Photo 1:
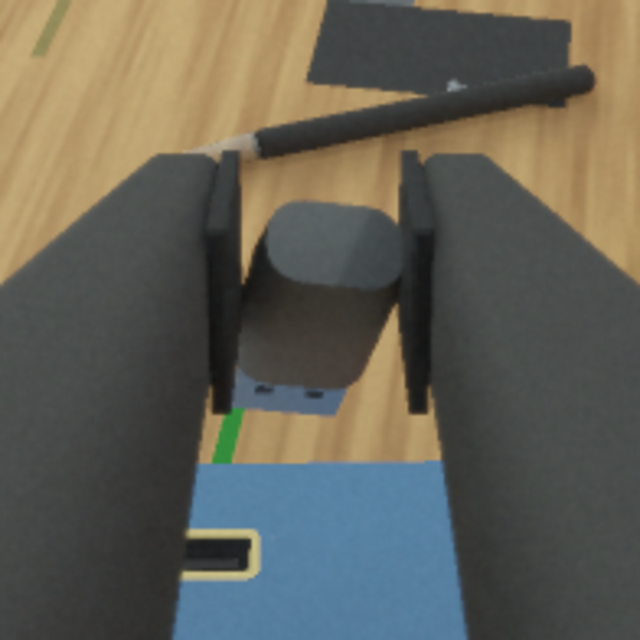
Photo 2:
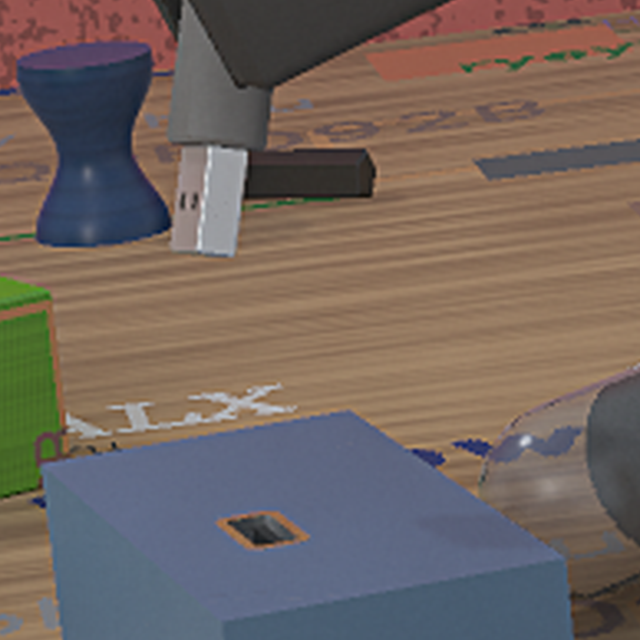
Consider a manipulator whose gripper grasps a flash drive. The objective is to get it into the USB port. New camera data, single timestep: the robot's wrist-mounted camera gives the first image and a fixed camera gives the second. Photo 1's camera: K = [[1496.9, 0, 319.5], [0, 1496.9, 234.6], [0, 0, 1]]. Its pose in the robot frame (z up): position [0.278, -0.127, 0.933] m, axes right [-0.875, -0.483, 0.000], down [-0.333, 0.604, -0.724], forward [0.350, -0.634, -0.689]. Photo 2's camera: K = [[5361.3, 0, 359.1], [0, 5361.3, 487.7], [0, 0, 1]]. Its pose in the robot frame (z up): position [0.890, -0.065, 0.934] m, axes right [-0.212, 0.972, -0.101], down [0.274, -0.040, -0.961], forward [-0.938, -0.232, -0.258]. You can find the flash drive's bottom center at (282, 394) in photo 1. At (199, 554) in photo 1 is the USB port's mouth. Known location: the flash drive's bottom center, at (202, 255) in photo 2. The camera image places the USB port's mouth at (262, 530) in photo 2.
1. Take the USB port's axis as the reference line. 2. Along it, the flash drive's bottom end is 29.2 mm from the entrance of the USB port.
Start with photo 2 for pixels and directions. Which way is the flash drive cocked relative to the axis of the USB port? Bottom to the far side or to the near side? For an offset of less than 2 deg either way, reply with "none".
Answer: near side
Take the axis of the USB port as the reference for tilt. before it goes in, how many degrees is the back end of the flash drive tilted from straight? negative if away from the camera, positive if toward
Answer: -14°
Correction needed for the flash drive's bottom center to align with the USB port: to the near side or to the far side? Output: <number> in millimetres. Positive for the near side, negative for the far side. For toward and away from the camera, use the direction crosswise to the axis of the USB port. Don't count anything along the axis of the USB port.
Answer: +10.1
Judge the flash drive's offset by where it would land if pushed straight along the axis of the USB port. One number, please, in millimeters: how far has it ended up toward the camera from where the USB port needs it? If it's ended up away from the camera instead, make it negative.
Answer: -10.1 mm
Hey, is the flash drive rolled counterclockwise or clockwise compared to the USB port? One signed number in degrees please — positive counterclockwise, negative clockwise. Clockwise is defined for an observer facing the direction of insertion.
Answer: -1
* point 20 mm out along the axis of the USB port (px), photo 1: (189, 452)
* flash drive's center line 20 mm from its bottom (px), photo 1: (311, 311)
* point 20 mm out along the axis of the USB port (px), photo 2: (242, 354)
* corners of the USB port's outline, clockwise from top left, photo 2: (224, 521), (267, 513), (300, 539), (256, 547)
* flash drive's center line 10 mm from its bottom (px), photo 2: (213, 164)
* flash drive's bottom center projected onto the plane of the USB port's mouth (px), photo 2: (230, 509)
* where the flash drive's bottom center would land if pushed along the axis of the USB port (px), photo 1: (286, 549)
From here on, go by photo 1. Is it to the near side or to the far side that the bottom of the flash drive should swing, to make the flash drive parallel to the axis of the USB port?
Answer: near side
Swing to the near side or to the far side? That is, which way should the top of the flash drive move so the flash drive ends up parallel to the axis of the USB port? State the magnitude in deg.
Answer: 17 deg to the far side
